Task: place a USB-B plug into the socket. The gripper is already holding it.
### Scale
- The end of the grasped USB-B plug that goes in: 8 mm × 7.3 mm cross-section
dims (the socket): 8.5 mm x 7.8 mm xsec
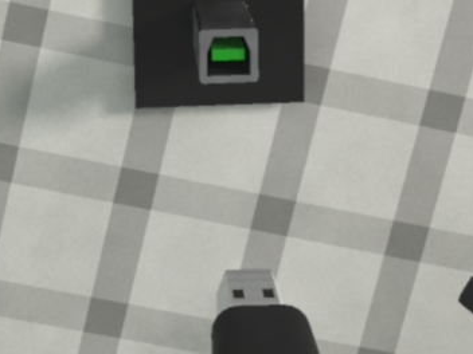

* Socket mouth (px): (228, 56)
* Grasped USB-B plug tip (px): (248, 297)
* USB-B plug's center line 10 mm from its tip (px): (258, 348)
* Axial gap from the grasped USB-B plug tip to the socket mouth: 52 mm
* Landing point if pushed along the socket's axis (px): (212, 115)
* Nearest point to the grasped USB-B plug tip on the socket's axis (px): (275, 206)

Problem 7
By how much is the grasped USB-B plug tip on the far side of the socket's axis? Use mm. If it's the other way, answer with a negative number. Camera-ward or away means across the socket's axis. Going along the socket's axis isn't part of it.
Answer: +11

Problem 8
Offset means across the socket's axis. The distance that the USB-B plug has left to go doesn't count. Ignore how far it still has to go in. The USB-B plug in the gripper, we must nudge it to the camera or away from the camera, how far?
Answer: To the camera, 11 mm.

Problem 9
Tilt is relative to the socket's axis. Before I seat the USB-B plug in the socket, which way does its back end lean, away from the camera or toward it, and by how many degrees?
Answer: Toward the camera, by 8 degrees.

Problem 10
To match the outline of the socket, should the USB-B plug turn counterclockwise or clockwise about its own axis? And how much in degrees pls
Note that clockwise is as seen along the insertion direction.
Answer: Counterclockwise, 1°
